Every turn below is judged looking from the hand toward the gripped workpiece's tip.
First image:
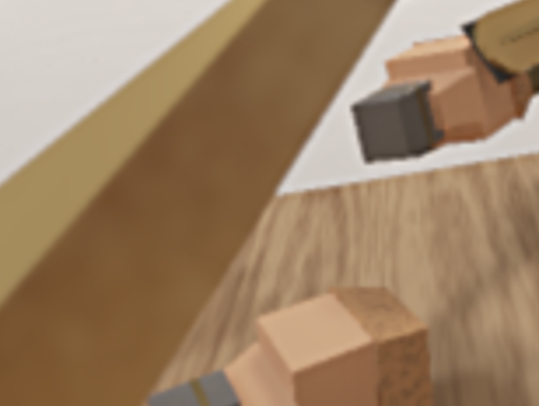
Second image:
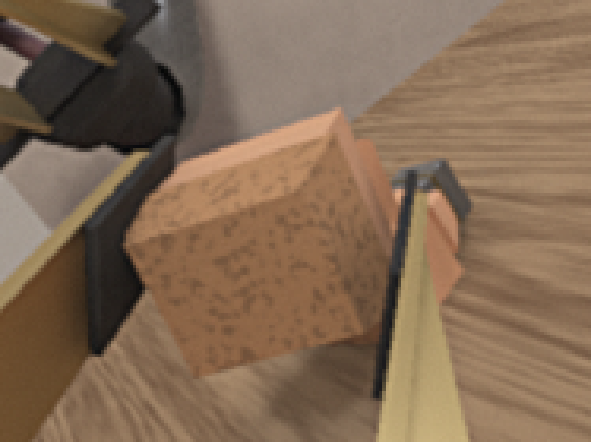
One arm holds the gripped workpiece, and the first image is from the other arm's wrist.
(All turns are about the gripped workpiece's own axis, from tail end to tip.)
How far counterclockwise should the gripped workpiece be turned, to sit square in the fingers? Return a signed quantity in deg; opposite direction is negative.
-28
